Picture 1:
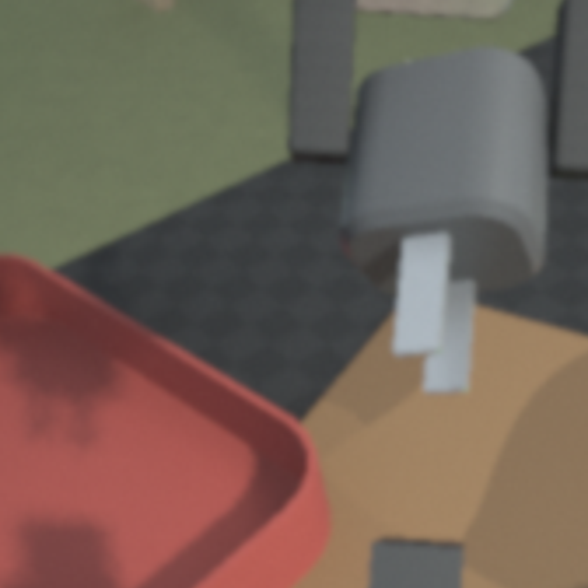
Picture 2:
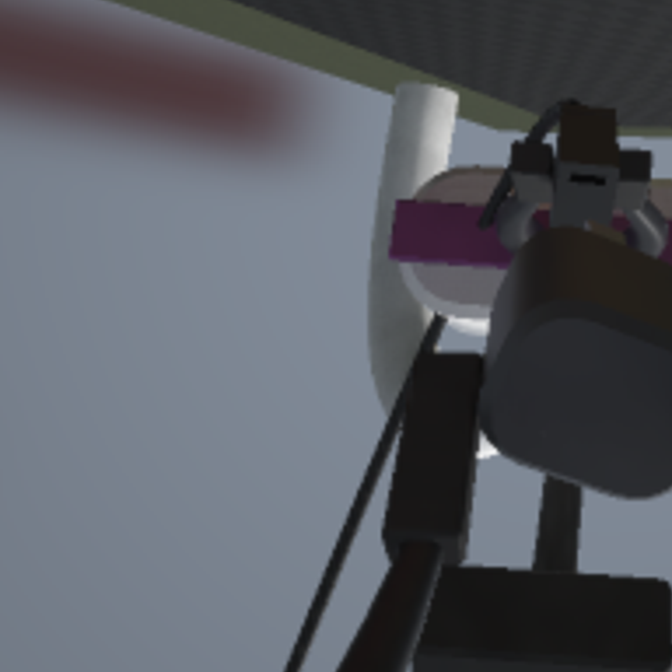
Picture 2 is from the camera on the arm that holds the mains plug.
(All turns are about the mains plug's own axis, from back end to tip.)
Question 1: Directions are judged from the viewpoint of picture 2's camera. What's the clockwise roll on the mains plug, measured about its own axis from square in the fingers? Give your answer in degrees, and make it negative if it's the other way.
23

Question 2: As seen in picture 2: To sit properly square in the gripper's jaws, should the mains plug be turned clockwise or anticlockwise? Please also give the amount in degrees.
23 degrees anticlockwise
